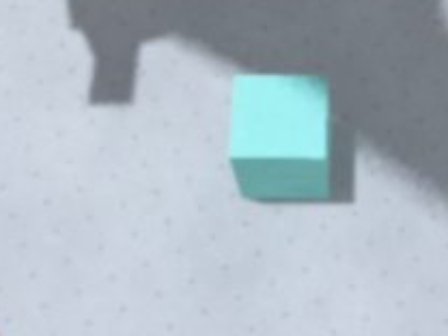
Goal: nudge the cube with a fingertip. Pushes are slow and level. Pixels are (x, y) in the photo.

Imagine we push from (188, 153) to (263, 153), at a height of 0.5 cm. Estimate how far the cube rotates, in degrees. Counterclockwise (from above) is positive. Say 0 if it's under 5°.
0
